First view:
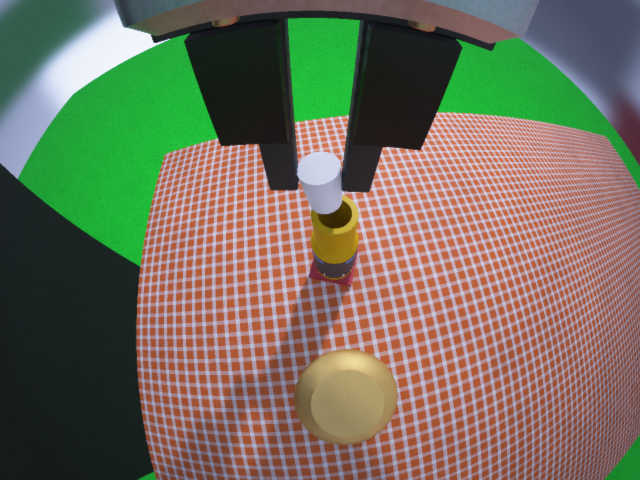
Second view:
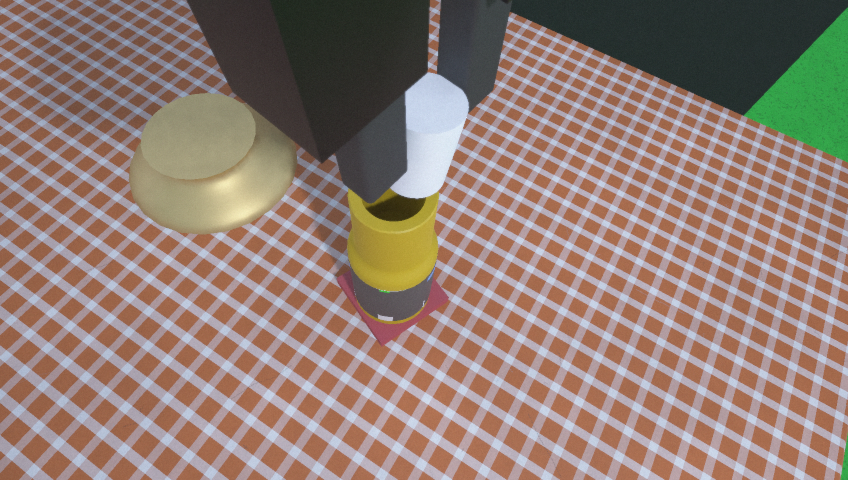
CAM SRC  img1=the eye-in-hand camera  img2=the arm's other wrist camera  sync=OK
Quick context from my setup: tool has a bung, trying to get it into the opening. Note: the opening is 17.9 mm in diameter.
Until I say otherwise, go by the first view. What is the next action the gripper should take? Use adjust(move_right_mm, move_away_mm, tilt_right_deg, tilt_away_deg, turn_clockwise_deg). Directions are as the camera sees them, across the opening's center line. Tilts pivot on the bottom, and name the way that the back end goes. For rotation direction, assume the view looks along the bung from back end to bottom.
adjust(4.4, -3.1, 5, -1, 0)
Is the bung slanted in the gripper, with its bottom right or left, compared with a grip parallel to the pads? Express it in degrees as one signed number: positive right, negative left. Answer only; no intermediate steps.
+9
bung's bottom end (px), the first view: [325, 200]
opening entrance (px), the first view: [334, 213]
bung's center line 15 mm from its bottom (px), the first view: [321, 181]
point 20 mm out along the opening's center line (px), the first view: [334, 189]
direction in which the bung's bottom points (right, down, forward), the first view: [0.14, 0.43, 0.89]
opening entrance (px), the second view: [393, 192]
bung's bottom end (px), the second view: [413, 172]
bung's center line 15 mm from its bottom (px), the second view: [420, 131]
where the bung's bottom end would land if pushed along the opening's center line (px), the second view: [412, 189]
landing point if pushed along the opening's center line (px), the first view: [326, 208]
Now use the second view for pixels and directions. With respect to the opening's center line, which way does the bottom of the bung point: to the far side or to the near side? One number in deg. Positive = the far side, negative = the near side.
-4
